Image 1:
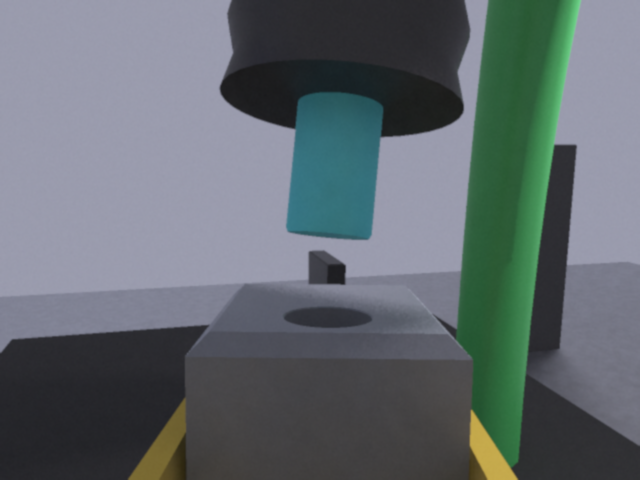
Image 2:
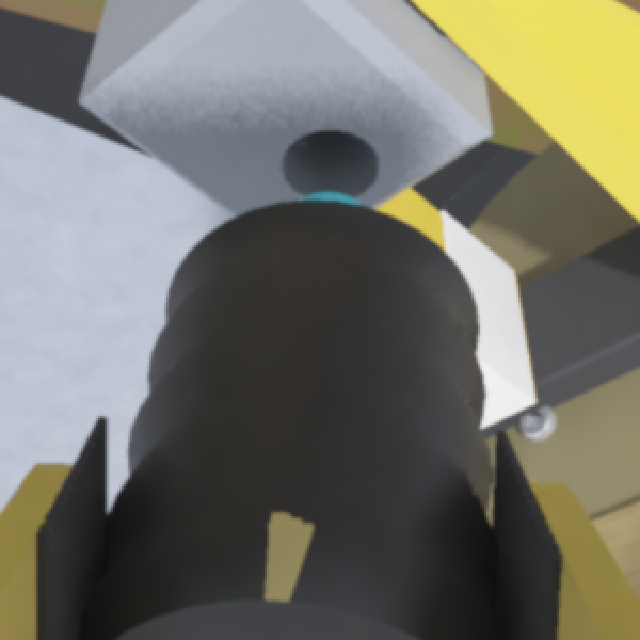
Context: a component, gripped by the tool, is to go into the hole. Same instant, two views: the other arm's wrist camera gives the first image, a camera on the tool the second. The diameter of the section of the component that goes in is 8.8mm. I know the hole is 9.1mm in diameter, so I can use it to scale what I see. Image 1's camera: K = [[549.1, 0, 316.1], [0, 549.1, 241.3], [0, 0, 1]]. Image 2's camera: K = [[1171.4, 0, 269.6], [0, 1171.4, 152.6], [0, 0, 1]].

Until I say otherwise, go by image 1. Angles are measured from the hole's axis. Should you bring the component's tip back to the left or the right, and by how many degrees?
The right, 4.6°
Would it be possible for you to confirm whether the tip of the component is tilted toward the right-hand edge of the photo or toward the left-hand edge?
It is tilted toward the left-hand edge.
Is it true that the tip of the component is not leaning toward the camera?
No
